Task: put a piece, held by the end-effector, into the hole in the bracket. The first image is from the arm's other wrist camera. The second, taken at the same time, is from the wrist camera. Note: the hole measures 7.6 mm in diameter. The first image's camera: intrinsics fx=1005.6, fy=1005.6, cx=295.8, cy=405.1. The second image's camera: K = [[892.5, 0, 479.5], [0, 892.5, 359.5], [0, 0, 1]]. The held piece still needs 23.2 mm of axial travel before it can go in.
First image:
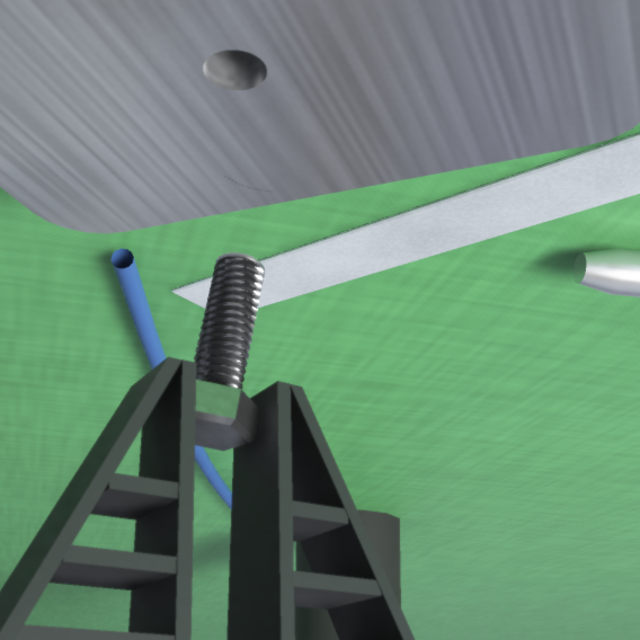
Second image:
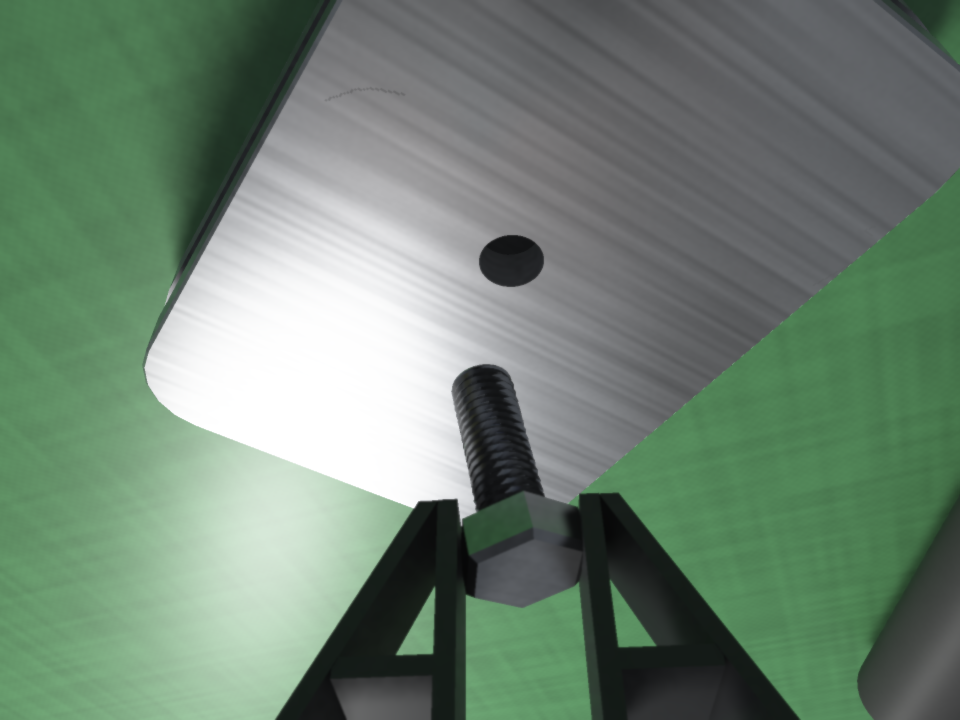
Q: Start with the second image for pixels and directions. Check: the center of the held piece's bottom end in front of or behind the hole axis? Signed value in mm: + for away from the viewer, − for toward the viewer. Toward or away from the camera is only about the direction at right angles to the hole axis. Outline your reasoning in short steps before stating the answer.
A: The second image: tip at (481, 385), hole at (511, 261)
The first image: tip at (240, 265), hole at (235, 70)
Let g be the gap along the axis, d the offset away from the second image's camera, and s the offset to the right in the second image
s ≈ -3.6 mm
In the second image it looks 11.5 mm out along the axis: 0.61 g + 0.79 d + 0.02 s = 11.5
In the first image it looks 21.3 mm out along the axis: 0.8 g - 0.53 d - 0.28 s = 21.3
Solving: g = 23.2 mm, d = -3.3 mm
So: -3.3

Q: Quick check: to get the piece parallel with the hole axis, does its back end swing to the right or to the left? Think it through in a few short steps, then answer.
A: Tip at (481, 385)
20 mm back along its center line: (524, 561)
If it were straight, that would be at (483, 565)
The difference has a component of 41.2 px to the right
At about 12.69 px/mm, that's 41.2 / 12.69 = 3.2 mm
Its back end leans asin(3.2 / 20) = 9° that way, so its tip points to the left
So: left

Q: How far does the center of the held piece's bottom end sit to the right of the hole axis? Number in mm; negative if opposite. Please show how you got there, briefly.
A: Tip at (481, 385), hole at (511, 261)
Gap along the axis ≈ 23.2 mm
Pushed straight in, it lands at (479, 239)
Its miss has a component of 30.9 px to the left
Scale that way ≈ 8.7 px/mm
Offset = 30.9 / 8.7 = 3.6 mm
So: -3.6

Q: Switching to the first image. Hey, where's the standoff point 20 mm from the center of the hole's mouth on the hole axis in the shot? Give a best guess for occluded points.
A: (228, 221)

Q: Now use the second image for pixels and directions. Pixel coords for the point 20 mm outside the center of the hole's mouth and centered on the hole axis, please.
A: (518, 384)

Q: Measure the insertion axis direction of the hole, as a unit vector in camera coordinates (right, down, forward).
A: [-0.01, -0.69, 0.72]

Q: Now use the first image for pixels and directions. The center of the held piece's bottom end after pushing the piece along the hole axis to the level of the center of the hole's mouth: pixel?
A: (247, 94)
